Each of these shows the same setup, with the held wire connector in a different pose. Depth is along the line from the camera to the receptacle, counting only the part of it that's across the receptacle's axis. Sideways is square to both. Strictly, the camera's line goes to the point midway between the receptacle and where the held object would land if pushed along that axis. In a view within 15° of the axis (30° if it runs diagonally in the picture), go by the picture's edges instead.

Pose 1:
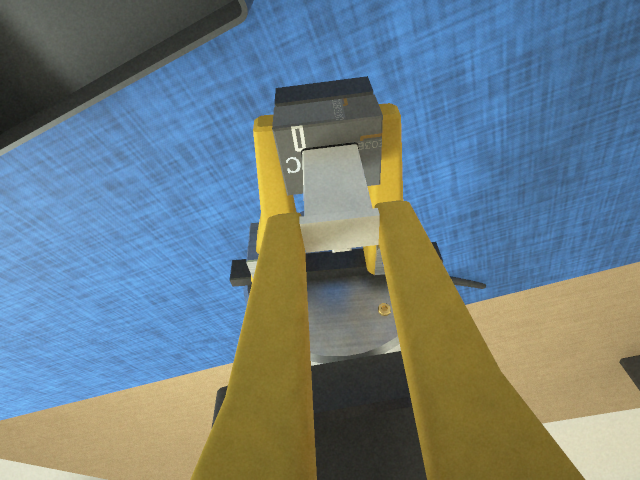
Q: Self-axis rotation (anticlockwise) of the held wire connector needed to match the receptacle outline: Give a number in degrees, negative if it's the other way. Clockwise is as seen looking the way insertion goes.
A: 0.0

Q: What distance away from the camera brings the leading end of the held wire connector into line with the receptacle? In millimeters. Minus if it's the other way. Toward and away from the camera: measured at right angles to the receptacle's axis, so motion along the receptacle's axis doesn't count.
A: 0

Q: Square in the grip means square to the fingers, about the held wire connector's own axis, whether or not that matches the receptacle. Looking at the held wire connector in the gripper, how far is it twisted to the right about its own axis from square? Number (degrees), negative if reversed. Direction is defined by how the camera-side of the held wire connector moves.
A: 0.0

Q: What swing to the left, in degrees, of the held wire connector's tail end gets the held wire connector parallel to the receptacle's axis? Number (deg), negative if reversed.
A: 0.0

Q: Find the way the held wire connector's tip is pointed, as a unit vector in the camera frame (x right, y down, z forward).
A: [-0.05, -0.73, 0.68]

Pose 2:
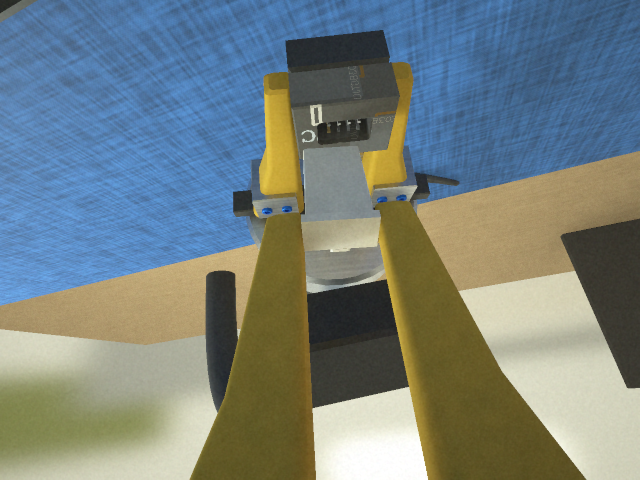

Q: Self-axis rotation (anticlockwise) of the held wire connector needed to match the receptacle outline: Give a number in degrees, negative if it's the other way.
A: +1.9

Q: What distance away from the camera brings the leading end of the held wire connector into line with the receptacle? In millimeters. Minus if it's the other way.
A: +1

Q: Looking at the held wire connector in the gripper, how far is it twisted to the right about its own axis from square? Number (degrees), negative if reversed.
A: +3.9

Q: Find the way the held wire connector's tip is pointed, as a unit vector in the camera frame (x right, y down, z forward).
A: [-0.05, -0.73, 0.68]

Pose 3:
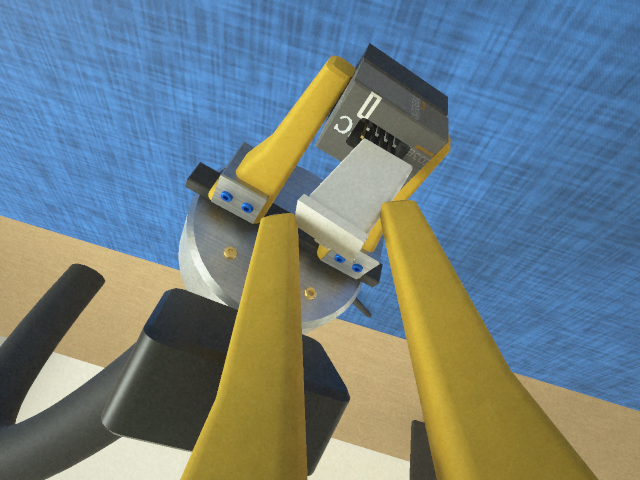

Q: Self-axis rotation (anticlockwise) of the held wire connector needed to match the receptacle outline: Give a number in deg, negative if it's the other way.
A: -13.9

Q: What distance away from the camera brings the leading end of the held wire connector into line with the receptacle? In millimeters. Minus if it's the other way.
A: -2

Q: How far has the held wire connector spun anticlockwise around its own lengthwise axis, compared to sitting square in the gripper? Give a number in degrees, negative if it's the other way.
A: -19.1

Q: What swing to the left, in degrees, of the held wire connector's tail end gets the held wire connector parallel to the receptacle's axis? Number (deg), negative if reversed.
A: -18.9

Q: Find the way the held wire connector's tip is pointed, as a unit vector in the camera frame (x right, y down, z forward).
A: [0.54, -0.66, 0.53]

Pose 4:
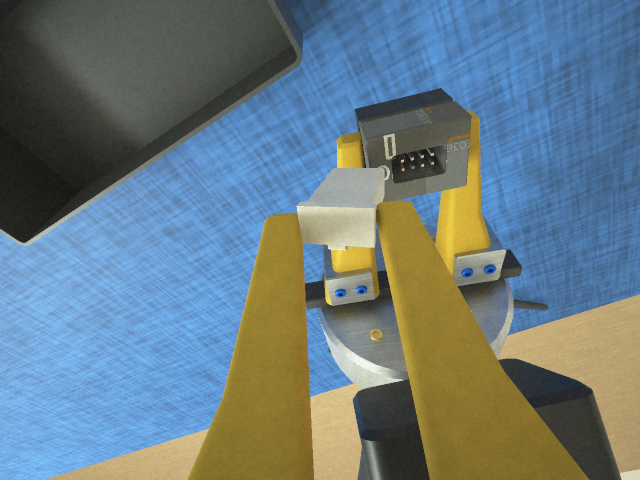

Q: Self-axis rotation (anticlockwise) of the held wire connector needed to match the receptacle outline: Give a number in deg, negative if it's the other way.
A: +6.5

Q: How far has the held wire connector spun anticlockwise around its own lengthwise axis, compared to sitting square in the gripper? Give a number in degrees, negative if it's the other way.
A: -1.8

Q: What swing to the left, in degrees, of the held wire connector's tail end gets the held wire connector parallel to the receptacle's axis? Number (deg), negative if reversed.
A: -11.4

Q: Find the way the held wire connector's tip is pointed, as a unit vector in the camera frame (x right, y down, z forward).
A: [0.27, -0.48, 0.84]

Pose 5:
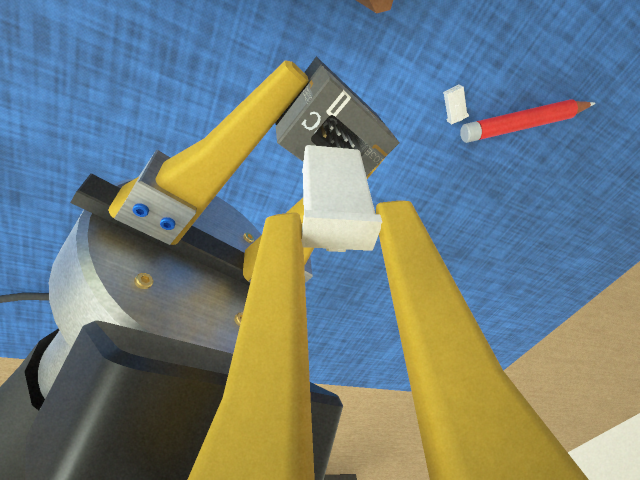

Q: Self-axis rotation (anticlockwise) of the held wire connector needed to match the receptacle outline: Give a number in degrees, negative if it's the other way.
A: -34.0

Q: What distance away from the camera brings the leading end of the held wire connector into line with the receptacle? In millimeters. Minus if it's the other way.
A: -1

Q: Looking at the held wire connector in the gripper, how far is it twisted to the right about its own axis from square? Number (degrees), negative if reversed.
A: +13.7

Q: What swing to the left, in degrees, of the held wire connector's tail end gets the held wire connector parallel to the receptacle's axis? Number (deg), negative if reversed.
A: -7.4

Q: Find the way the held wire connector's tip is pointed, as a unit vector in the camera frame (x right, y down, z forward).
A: [-0.05, -0.73, 0.68]

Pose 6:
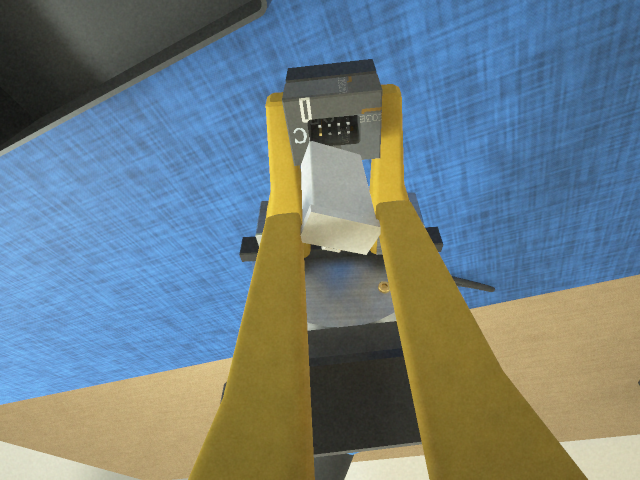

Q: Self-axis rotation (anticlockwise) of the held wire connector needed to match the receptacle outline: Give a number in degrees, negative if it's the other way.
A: +25.2

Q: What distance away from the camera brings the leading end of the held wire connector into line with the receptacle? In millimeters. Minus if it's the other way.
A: -1

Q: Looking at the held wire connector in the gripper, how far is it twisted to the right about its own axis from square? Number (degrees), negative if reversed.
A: +25.2

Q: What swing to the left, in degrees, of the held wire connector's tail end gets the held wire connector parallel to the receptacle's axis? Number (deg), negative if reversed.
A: +3.0

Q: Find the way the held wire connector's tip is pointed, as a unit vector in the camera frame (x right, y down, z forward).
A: [-0.05, -0.73, 0.68]

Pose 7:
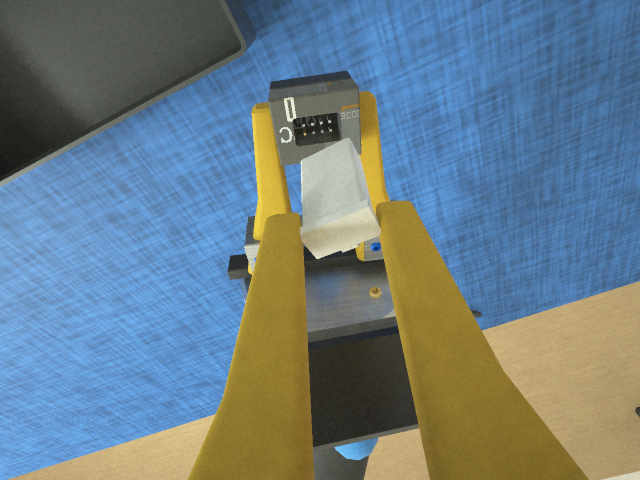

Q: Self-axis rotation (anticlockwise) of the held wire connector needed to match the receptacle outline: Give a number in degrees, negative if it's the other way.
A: -21.8

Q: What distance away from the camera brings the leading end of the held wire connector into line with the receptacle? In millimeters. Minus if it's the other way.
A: -1

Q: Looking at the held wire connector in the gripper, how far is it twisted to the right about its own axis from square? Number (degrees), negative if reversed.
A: -21.8

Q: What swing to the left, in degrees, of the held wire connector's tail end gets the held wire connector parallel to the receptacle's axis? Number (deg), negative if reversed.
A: -3.8

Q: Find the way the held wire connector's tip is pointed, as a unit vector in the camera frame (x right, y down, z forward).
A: [-0.05, -0.73, 0.68]

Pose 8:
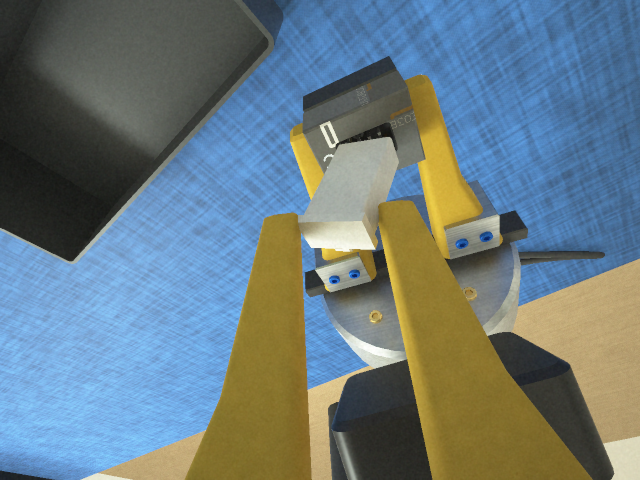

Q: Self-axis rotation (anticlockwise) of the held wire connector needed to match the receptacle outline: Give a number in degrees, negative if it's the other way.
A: +0.3

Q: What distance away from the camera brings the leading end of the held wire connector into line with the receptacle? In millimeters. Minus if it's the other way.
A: 0

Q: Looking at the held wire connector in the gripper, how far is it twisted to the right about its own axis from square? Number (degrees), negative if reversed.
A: -19.6

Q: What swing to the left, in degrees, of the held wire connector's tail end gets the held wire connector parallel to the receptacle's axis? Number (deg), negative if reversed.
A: -24.4

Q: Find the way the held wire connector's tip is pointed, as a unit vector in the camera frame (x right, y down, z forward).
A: [0.34, -0.77, 0.53]
